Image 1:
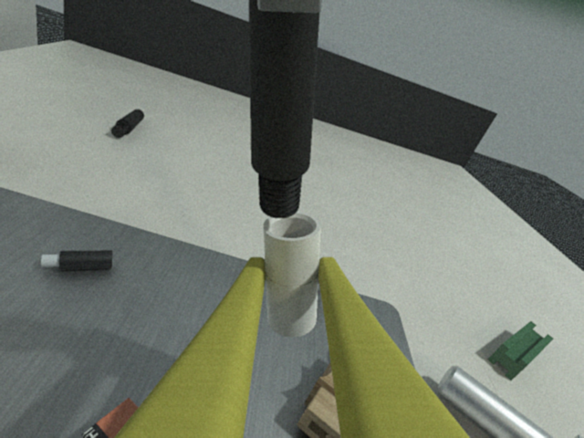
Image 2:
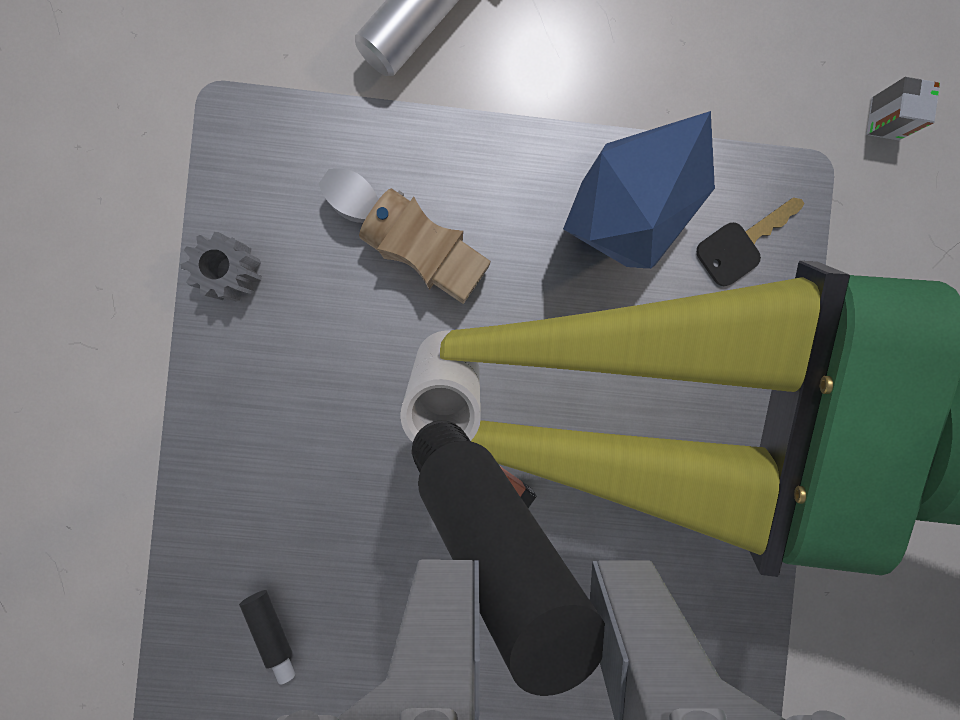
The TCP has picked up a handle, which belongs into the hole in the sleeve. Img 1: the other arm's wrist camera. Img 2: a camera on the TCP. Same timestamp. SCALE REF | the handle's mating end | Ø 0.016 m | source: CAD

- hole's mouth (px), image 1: (292, 224)
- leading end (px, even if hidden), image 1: (279, 205)
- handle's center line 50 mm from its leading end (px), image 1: (282, 77)
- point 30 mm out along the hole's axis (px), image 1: (292, 152)
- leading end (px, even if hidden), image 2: (439, 445)
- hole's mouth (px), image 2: (440, 416)
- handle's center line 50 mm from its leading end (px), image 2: (496, 544)
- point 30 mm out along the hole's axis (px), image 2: (434, 466)
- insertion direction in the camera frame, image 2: [-0.01, -0.31, 0.95]
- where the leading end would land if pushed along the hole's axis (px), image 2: (440, 432)
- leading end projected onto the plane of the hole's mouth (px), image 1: (279, 225)

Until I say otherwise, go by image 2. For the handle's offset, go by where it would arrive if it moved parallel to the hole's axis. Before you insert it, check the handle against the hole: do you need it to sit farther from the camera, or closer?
Closer

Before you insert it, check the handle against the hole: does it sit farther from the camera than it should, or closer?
Farther

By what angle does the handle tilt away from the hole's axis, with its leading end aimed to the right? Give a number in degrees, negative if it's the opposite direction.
-16

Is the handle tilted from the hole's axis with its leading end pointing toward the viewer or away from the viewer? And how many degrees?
away, 4°

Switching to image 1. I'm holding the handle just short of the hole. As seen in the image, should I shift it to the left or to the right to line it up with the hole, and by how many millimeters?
To the right, 4.8 mm

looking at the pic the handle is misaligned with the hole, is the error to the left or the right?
to the left
